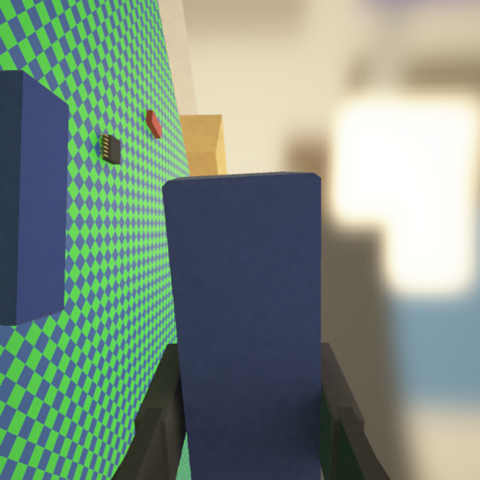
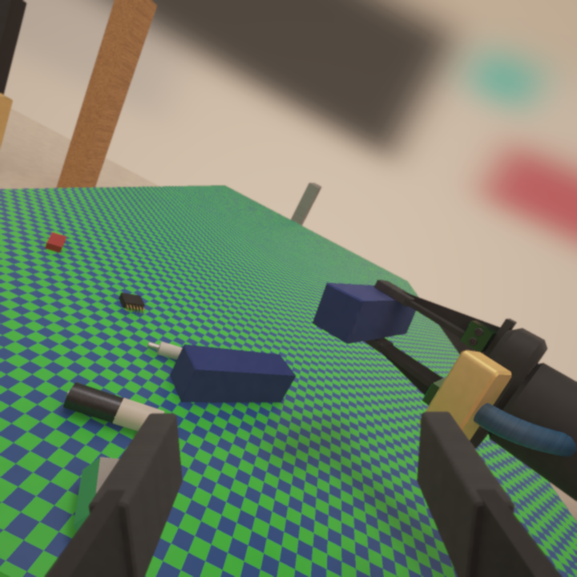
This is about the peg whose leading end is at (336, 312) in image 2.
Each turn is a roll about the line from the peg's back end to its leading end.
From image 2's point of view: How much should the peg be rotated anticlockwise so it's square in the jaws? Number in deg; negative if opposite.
-6
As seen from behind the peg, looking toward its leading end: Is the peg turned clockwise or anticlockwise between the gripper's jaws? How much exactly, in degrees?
6° clockwise
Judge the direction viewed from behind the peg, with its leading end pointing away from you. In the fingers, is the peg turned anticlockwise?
No
